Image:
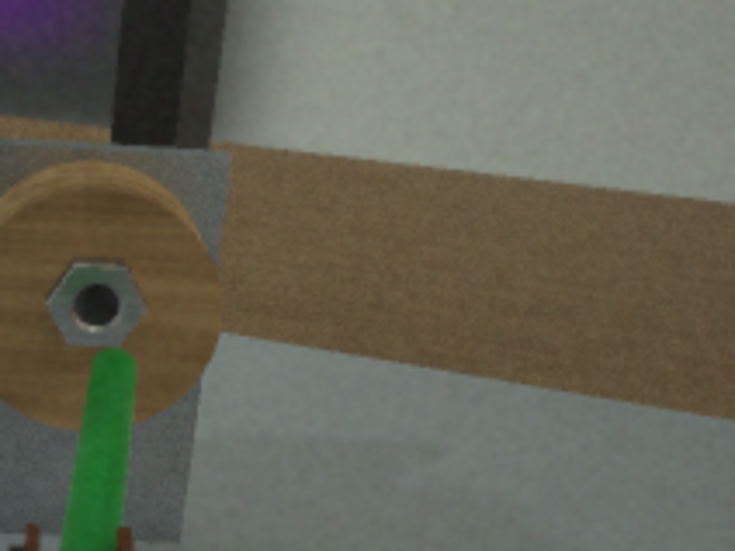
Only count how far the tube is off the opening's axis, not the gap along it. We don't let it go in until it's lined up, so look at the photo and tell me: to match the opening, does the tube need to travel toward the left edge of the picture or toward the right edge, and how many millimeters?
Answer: Toward the left edge, 1 mm
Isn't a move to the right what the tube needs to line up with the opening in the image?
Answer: No
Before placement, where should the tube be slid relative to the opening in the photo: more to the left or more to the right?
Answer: It should be slid more to the left.
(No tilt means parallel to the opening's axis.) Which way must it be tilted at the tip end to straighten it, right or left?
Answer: left
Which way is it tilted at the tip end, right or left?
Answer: right
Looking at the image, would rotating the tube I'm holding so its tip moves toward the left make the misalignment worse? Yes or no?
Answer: No
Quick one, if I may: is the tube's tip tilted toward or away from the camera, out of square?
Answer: Toward
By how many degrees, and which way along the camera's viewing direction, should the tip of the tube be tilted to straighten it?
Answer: 6° away from the camera
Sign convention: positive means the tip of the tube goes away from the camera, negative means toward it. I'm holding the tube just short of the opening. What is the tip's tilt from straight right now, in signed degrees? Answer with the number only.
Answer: -6
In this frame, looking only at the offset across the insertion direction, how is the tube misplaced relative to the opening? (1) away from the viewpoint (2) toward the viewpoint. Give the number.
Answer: 1
